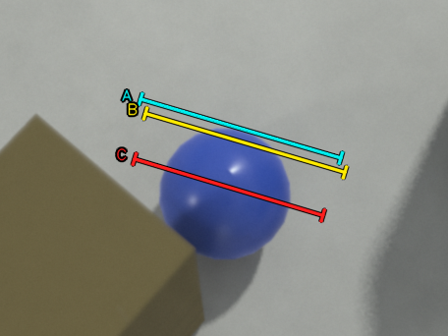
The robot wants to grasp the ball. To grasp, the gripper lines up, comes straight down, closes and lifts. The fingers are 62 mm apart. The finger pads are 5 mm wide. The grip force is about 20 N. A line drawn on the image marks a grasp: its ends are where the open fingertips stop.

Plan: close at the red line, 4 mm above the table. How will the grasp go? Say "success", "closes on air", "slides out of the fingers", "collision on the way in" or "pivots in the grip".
success
